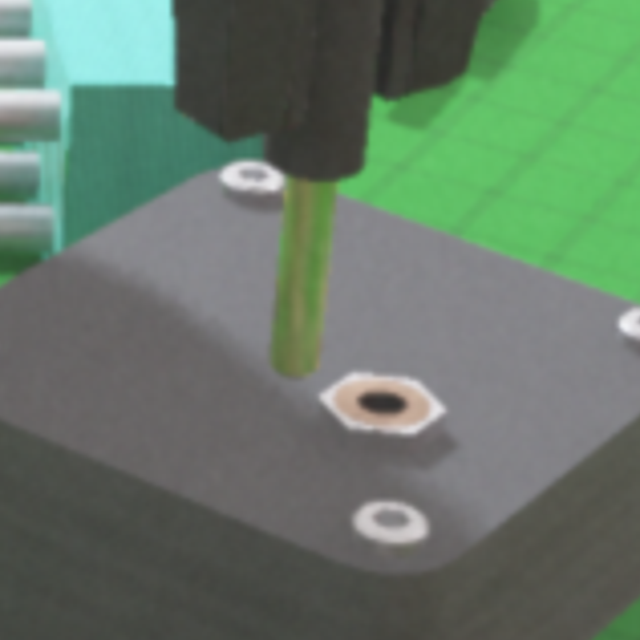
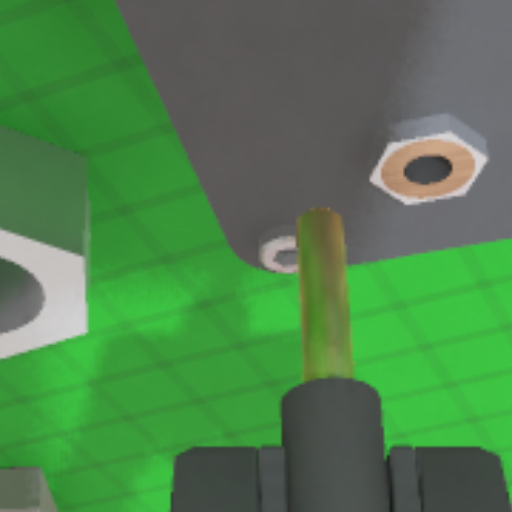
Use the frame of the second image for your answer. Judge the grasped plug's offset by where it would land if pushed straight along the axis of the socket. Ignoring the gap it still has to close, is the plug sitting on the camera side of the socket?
Yes

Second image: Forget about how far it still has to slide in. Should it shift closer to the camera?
No

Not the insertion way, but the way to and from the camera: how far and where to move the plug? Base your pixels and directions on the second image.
2.1 mm farther from the camera

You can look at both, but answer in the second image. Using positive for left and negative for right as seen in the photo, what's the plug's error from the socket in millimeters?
+9.5 mm
